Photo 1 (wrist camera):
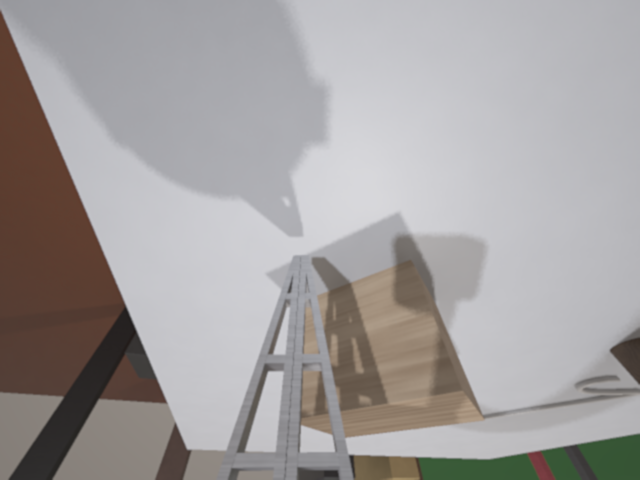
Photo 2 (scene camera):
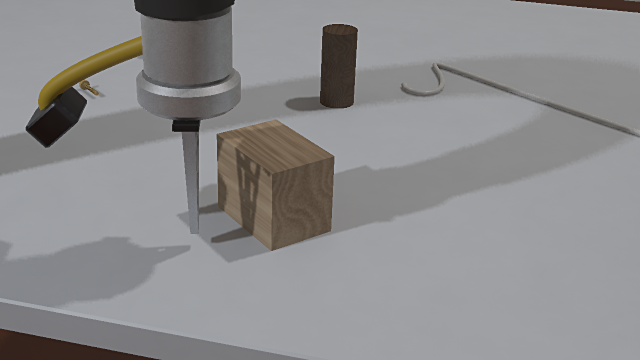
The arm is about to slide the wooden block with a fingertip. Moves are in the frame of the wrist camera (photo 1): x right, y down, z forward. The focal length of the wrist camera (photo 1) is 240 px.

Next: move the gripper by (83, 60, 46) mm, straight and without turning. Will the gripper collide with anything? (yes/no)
yes
